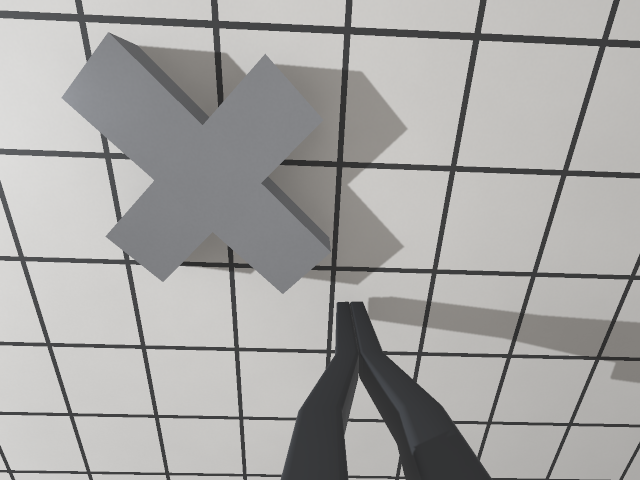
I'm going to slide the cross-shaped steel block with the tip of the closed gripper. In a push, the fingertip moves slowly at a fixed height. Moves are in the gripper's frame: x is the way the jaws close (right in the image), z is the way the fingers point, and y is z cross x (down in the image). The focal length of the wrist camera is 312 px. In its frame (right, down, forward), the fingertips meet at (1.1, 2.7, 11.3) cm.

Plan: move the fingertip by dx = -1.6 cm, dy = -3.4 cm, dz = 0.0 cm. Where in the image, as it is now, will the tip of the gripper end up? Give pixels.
(302, 225)

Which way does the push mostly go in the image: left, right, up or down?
up

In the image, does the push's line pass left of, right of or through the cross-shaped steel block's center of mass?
Right of it

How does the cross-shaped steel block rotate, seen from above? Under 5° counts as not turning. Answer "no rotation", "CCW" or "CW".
CCW

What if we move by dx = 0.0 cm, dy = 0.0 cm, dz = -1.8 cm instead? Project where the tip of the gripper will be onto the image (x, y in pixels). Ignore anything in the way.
(355, 347)

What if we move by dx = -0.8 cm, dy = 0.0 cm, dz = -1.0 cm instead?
(327, 330)
